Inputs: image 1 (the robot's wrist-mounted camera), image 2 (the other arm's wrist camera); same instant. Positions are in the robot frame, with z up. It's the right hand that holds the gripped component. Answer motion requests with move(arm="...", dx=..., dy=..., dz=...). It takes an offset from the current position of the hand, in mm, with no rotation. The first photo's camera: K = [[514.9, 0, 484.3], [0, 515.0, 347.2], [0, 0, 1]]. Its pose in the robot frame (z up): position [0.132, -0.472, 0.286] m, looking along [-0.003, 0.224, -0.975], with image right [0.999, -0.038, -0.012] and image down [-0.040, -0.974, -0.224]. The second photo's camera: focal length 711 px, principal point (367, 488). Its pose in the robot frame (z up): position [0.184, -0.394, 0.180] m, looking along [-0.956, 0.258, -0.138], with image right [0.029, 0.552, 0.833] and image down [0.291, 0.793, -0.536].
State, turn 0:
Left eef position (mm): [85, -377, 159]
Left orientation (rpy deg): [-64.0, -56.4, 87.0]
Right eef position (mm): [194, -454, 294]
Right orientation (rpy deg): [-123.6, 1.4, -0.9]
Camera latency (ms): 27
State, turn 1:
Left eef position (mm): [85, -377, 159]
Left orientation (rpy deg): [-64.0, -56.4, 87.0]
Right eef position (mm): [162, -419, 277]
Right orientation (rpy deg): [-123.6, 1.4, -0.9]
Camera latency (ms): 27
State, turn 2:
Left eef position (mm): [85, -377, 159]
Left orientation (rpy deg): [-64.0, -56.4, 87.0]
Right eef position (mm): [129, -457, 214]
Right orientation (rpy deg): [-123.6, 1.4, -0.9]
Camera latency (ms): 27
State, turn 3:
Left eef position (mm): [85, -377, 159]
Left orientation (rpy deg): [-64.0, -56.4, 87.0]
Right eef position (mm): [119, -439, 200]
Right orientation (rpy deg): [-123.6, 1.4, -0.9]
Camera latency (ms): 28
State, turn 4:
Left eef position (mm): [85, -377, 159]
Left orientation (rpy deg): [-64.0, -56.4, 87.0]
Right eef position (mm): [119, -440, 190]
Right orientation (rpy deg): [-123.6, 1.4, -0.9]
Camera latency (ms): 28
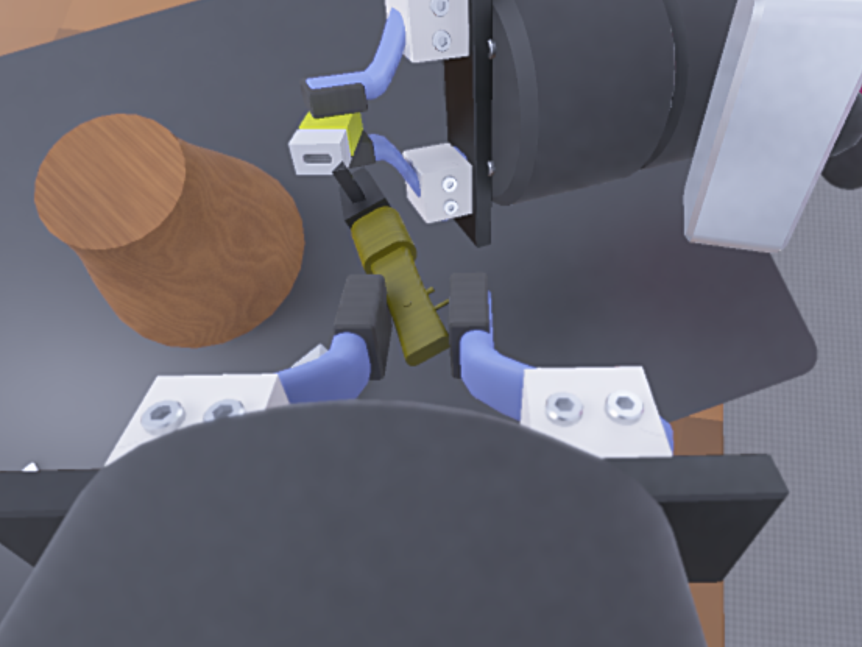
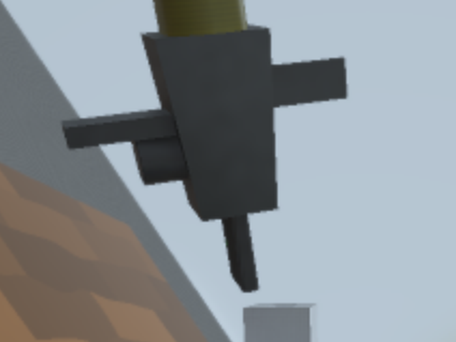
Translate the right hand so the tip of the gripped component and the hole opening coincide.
move(arm="right", dx=-9, dy=4, dz=1)
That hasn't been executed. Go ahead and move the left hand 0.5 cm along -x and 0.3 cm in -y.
move(arm="left", dx=-5, dy=-3, dz=0)
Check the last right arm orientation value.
[-123.6, 1.4, -0.9]
